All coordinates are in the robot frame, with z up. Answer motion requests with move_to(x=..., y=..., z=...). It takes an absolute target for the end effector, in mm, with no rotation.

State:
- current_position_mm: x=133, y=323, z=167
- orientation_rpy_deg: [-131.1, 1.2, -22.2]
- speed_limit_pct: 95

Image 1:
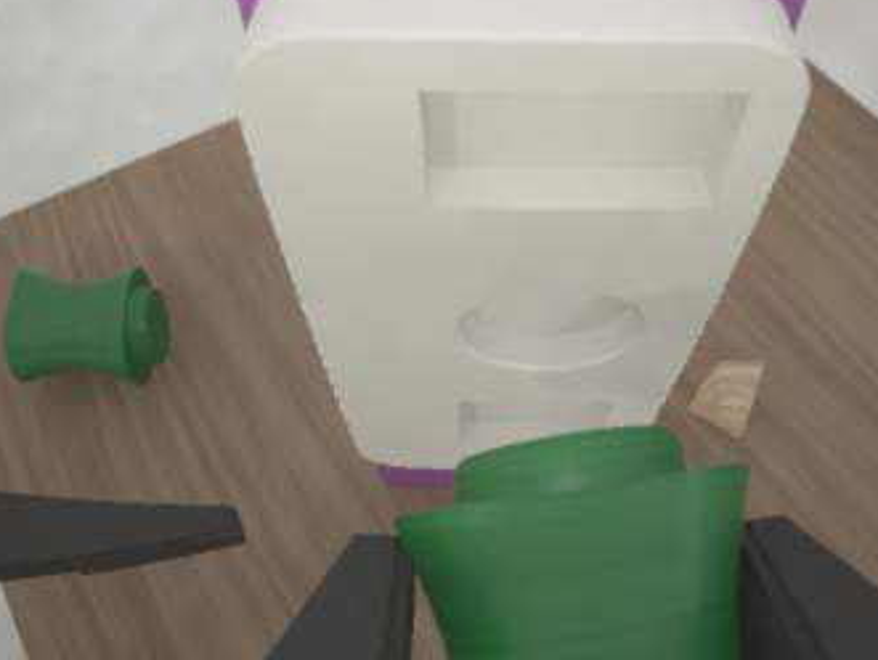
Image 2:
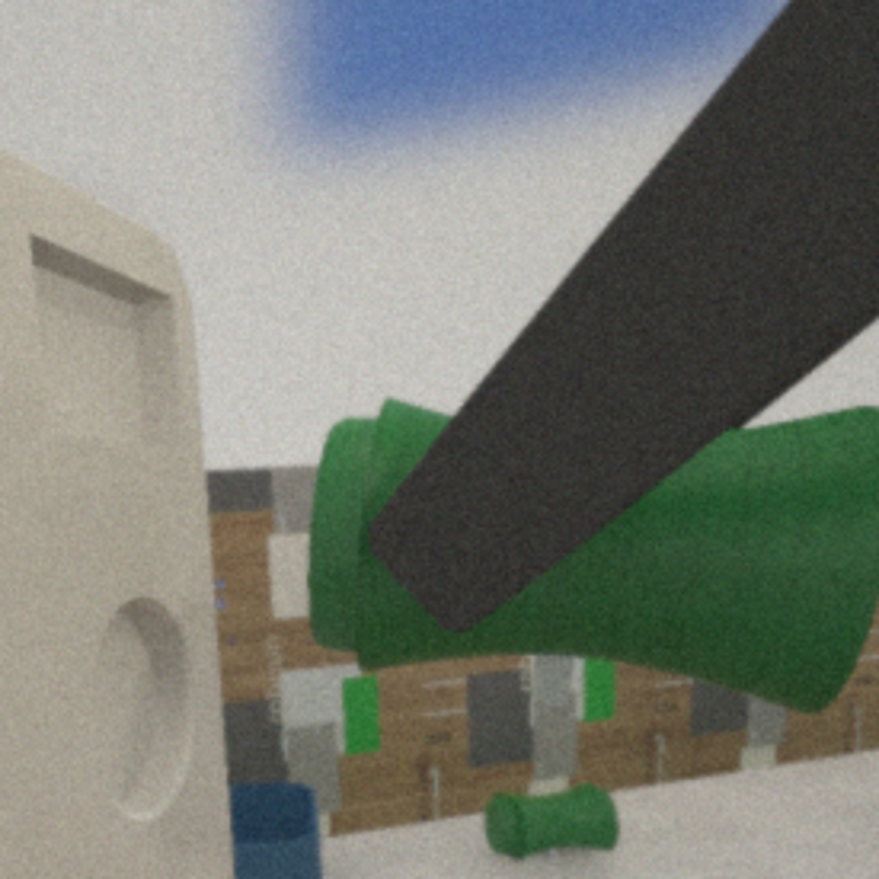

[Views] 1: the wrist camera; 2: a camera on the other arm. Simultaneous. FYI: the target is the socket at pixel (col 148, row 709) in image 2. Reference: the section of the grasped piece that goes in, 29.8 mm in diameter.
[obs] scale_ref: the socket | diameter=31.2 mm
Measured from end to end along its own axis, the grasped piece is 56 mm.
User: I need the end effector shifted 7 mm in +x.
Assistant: move_to(x=140, y=323, z=167)
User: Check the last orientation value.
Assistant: [-131.1, 1.2, -22.2]
